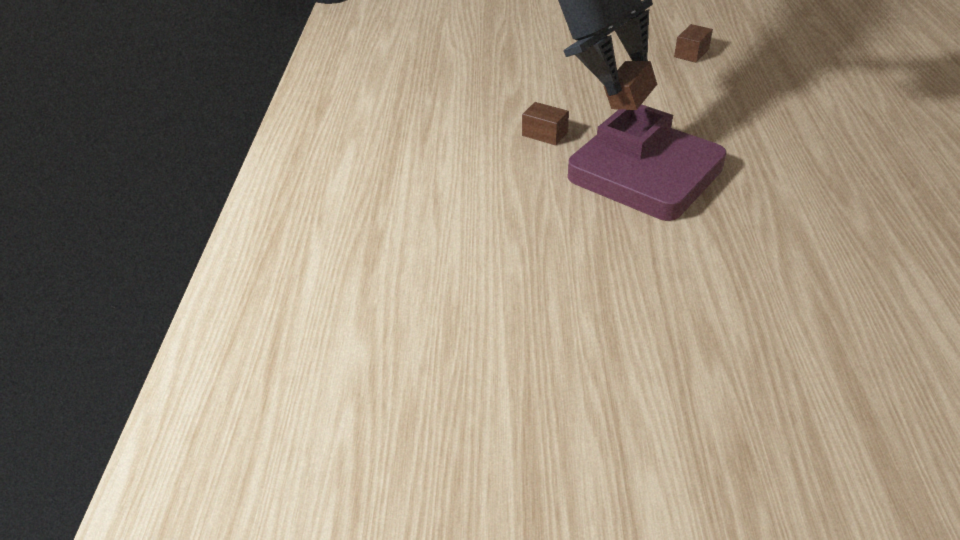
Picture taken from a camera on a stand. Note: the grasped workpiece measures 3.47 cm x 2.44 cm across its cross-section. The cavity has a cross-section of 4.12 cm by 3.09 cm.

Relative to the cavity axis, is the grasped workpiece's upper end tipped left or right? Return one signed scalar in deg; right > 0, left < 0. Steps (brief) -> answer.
Leading end at (634, 97)
20 mm back along its center line: (627, 76)
If it were straight, that would be at (637, 75)
The difference has a component of 9.0 px left
At about 1.26 px/mm, that's 9.0 / 1.26 = 7.1 mm
Its upper end leans asin(7.1 / 20) = 21° that way, so its leading end points right
Answer: -21
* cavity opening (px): (635, 120)
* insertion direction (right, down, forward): [0.04, 0.73, 0.68]
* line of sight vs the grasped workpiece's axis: 60°
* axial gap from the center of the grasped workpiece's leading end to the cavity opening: 22.0 mm
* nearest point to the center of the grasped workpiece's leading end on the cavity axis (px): (638, 97)
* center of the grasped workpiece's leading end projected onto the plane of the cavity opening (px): (631, 120)
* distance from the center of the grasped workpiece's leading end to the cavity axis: 3.3 mm
